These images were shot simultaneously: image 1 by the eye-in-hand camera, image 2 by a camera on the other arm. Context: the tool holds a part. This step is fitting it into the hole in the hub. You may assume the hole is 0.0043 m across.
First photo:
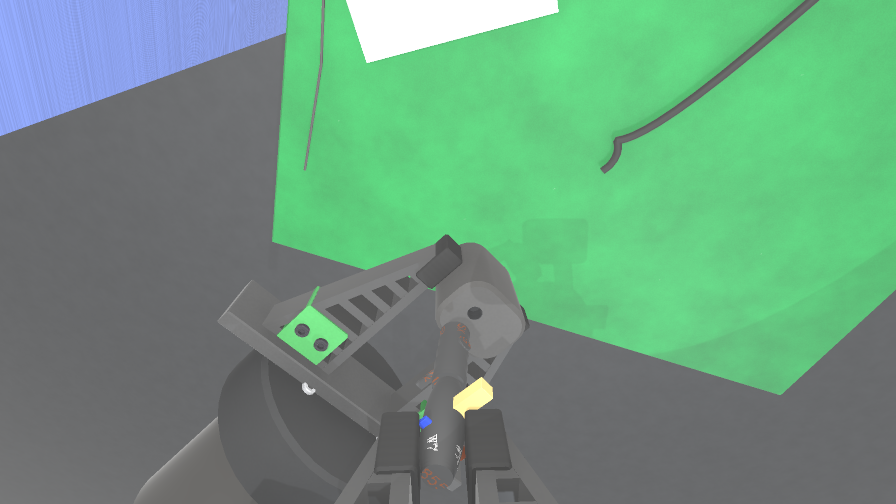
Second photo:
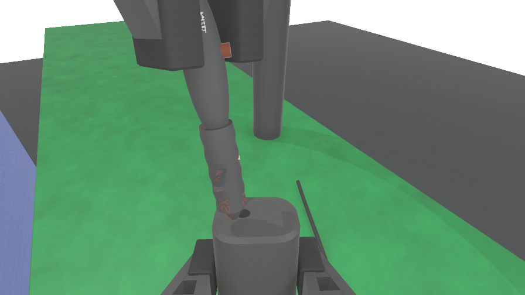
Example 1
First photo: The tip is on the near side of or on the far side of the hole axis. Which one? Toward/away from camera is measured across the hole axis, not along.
Far side
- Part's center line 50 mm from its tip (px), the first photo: (439, 458)
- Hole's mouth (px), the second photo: (243, 213)
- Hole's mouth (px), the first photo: (474, 313)

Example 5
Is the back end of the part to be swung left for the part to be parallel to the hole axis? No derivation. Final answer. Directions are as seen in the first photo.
No

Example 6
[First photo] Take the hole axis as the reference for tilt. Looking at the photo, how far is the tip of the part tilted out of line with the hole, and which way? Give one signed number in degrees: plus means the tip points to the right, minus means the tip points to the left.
6°
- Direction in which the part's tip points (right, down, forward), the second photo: [0.11, 0.89, 0.43]
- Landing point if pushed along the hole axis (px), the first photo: (455, 320)
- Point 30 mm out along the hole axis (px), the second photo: (239, 118)
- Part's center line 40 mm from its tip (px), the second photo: (205, 73)
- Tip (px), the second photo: (234, 217)
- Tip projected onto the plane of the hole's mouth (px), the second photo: (234, 225)
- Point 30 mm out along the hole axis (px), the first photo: (485, 380)
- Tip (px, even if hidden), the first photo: (456, 326)

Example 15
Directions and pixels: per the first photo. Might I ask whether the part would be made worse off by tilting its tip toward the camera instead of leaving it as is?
No

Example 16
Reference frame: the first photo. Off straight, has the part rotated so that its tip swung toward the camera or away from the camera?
Away from the camera

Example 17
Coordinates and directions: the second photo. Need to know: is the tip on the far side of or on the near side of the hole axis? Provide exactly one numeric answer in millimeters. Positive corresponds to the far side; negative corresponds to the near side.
-5.6

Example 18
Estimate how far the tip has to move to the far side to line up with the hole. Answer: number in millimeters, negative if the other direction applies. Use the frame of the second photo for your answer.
5.6

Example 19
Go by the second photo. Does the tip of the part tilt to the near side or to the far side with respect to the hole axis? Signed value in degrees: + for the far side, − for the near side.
2

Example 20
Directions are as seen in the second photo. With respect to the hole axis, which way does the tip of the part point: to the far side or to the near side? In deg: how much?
Far side, 2°
